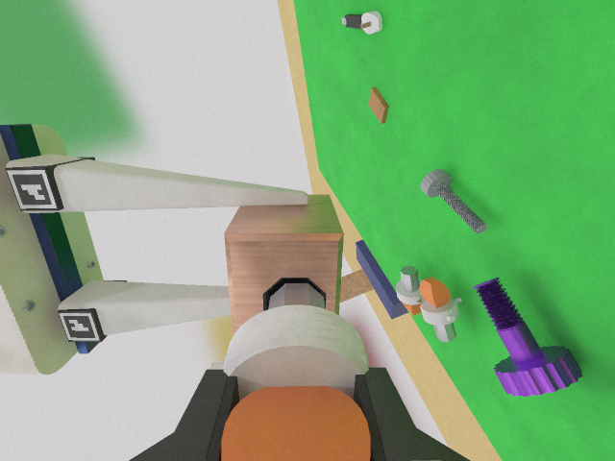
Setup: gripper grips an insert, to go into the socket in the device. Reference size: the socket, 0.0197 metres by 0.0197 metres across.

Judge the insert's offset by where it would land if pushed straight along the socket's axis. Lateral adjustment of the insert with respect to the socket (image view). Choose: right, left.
Left
